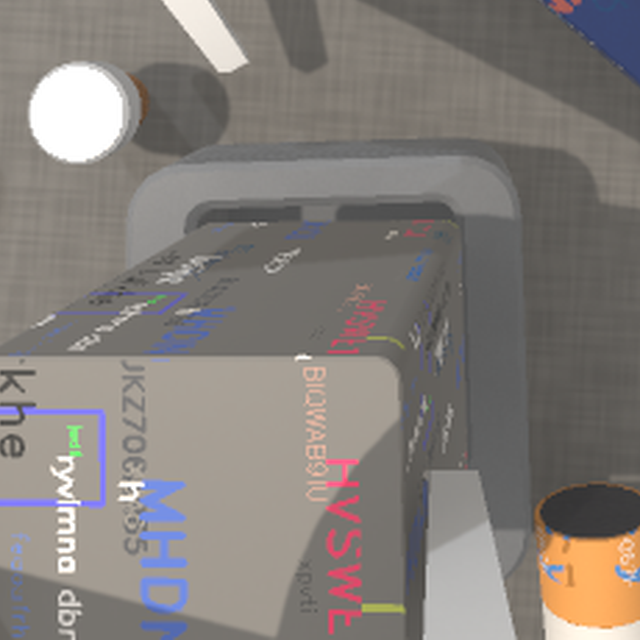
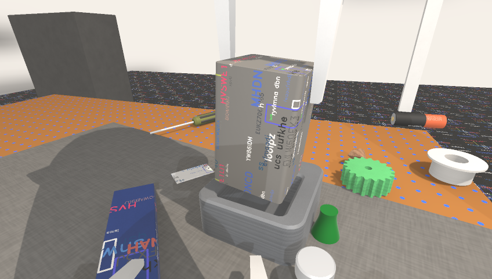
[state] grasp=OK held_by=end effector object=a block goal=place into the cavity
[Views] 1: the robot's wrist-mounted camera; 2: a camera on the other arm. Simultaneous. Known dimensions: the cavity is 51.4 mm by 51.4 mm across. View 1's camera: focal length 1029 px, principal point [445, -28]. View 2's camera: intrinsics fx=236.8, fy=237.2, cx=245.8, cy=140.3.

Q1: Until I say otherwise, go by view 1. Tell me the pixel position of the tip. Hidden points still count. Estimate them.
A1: [331, 356]

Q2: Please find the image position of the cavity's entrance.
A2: [327, 339]

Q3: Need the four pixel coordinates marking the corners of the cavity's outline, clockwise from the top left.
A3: [194, 211], [454, 203], [462, 468], [199, 476]

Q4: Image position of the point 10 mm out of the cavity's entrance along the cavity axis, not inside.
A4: [320, 355]

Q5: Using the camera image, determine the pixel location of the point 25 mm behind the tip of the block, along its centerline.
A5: [299, 405]

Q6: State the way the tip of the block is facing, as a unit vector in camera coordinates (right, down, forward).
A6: [0.10, 0.05, 0.99]

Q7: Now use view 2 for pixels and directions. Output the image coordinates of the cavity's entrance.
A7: [261, 184]

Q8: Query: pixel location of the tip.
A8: [259, 173]

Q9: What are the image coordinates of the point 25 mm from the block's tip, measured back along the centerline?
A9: [263, 144]

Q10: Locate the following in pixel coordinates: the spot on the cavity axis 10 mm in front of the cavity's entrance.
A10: [261, 172]

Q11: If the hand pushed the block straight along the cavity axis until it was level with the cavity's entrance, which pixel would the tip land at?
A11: [259, 183]

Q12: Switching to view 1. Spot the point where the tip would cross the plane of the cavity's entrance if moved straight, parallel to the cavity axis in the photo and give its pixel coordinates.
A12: [336, 341]

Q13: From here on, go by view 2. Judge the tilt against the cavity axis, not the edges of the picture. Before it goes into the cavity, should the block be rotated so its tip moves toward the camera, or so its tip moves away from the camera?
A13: It should be rotated so its tip moves toward the camera.

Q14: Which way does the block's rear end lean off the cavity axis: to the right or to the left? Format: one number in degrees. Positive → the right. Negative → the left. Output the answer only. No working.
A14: 5

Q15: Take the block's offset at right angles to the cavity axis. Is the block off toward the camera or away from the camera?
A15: away from the camera

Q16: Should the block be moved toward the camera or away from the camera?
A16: toward the camera

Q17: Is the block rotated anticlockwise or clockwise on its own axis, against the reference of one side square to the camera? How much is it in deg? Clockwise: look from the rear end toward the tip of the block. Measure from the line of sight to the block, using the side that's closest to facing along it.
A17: 20° clockwise
